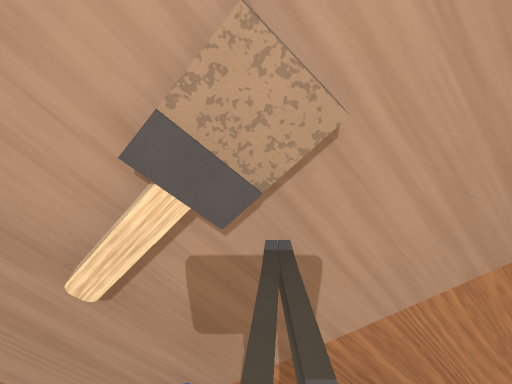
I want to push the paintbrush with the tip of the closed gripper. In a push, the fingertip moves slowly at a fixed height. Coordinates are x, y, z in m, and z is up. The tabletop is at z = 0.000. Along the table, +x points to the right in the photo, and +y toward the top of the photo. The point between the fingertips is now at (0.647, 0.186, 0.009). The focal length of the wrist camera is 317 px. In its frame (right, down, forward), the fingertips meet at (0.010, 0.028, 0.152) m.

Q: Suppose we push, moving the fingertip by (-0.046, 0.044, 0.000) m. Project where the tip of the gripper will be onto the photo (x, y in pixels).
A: (169, 168)

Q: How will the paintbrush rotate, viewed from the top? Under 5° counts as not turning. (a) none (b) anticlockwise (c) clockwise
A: a
